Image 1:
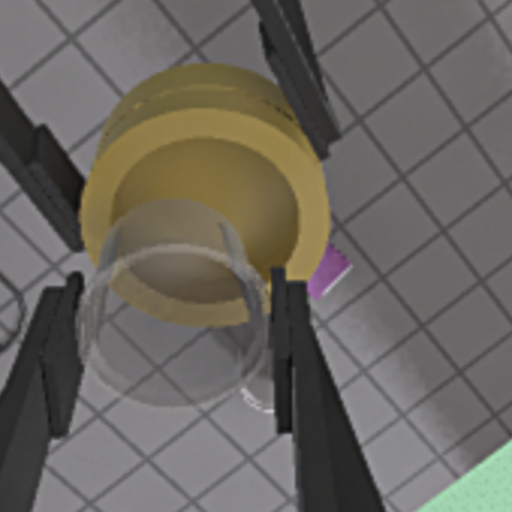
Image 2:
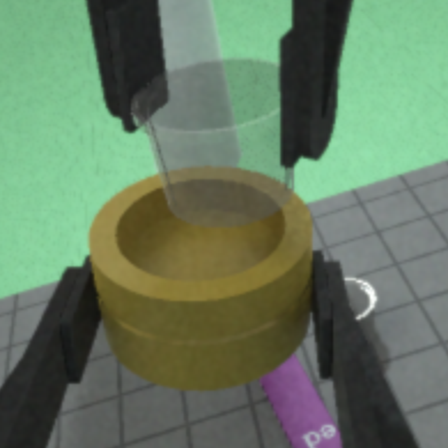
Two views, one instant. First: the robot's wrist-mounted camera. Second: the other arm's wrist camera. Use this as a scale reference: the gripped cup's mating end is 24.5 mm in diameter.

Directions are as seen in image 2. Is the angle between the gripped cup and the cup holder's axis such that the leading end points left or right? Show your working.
Leading end at (230, 190)
20 mm back along its center line: (216, 96)
If it were straight, that would be at (225, 96)
The difference has a component of 9.1 px left
At about 5.61 px/mm, that's 9.1 / 5.61 = 1.6 mm
Its back end leans asin(1.6 / 20) = 5° that way, so its leading end points right
=> right
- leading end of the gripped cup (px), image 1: (172, 262)
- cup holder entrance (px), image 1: (205, 224)
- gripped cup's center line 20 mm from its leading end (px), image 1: (175, 328)
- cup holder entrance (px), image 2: (200, 225)
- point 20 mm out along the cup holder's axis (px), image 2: (193, 137)
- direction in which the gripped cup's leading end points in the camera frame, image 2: [0.11, 0.85, 0.52]
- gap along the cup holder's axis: 8.0 mm
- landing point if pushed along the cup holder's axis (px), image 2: (232, 223)
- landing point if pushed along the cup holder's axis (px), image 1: (174, 239)
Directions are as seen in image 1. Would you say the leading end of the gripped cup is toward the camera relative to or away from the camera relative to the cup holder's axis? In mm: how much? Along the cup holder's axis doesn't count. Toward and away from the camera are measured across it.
away, 3.5 mm
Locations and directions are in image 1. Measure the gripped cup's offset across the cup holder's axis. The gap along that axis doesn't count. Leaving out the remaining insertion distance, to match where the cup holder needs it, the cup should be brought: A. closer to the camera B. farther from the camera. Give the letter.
A
